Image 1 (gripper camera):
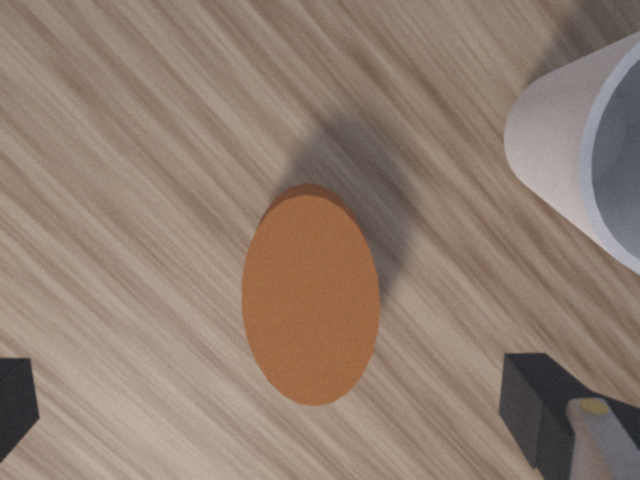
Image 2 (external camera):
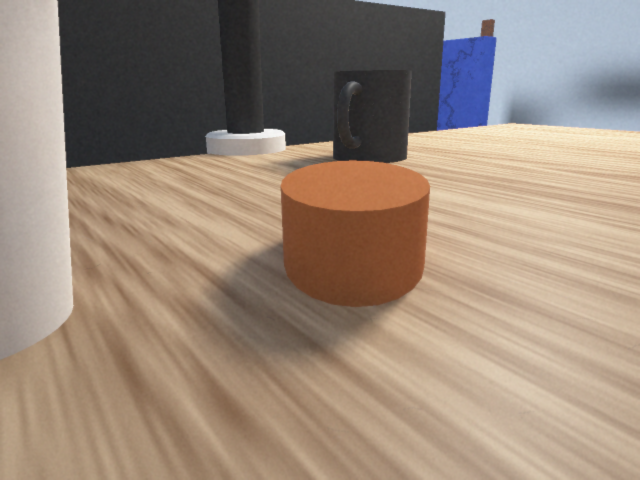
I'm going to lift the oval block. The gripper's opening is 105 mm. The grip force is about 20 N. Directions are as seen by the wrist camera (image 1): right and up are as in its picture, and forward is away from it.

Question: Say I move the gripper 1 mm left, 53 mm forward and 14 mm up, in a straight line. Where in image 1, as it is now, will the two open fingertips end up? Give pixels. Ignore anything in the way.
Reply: (122, 299) and (442, 296)

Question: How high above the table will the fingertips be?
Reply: 78 mm

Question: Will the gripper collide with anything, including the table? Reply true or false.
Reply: false
